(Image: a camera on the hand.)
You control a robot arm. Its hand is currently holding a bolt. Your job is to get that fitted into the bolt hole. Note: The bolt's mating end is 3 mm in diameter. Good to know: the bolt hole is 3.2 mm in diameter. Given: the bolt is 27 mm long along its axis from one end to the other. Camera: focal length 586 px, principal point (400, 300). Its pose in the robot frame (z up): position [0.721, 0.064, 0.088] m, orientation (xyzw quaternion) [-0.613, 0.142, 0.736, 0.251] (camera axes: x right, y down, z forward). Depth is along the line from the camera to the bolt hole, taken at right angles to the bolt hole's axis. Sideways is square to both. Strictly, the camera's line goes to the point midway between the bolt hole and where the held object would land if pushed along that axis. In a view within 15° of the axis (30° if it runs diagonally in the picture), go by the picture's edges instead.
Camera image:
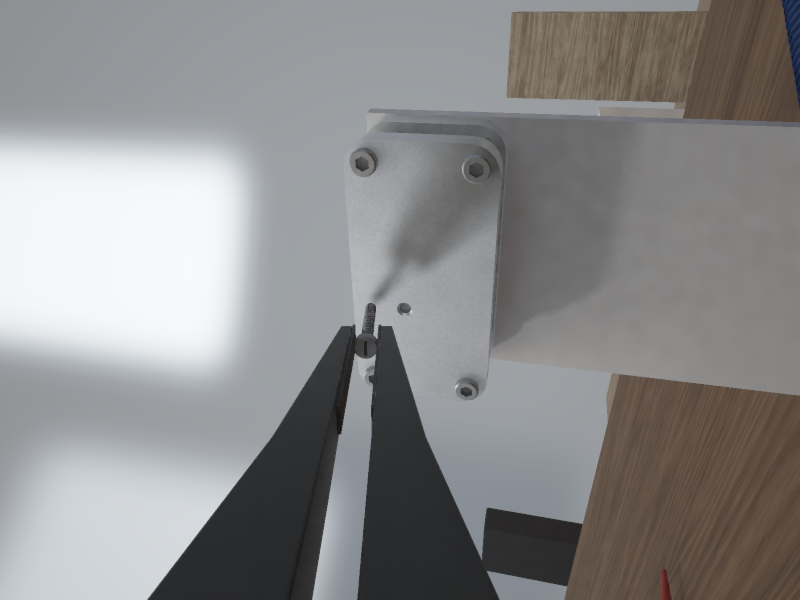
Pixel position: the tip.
(370, 307)

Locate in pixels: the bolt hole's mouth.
(404, 309)

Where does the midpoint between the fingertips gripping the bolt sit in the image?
(367, 335)

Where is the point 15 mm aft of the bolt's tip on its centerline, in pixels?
(368, 328)

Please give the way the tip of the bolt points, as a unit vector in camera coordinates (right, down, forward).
[0.00, -0.34, 0.94]

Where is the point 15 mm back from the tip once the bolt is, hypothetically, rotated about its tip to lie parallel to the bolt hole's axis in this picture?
(355, 337)

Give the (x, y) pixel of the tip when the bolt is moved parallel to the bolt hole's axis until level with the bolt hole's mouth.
(373, 303)

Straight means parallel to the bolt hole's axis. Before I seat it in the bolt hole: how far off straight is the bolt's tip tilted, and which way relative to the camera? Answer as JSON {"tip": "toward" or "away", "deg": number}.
{"tip": "away", "deg": 15}

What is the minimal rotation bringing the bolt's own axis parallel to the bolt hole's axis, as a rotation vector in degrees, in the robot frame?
[-12, -6, -11]

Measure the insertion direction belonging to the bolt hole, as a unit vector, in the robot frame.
[-0.45, 0.89, 0.00]

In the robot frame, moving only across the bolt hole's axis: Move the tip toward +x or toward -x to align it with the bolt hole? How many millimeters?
-x, 1 mm

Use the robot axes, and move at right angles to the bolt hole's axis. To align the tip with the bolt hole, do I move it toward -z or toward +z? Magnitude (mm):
-z, 9 mm

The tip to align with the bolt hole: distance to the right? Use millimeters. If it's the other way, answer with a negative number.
9

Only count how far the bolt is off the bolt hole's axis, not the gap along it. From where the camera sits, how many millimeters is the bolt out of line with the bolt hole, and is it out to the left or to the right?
9 mm, to the left

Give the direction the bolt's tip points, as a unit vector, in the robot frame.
[-0.59, 0.77, 0.23]

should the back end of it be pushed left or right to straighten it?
left

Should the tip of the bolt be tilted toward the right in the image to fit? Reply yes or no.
yes
